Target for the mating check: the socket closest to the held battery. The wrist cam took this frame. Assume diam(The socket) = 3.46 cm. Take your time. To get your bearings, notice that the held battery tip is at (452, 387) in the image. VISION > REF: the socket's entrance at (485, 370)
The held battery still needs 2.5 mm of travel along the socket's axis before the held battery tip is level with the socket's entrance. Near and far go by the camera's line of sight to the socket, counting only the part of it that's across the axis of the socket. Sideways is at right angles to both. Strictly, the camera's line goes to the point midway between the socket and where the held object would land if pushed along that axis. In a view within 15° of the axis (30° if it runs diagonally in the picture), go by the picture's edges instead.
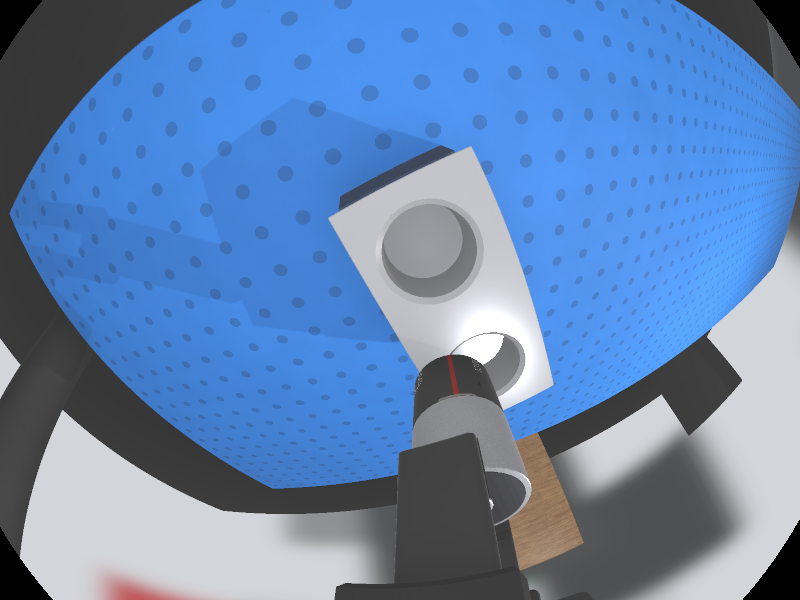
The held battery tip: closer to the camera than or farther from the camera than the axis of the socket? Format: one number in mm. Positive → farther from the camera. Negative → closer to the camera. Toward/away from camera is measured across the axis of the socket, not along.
0.6

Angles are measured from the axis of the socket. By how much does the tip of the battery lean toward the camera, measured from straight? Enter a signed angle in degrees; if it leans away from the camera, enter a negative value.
-9°

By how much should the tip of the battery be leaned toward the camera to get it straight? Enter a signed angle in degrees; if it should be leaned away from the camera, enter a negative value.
9°
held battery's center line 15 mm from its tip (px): (456, 408)
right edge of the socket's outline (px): (520, 355)
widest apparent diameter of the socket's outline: 78 px
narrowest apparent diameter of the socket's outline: 58 px
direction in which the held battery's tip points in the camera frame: [0.07, -0.25, 0.97]
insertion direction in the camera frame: [-0.02, -0.37, 0.93]
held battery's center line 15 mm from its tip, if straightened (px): (458, 411)
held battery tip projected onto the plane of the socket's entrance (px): (451, 384)
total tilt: 9 degrees
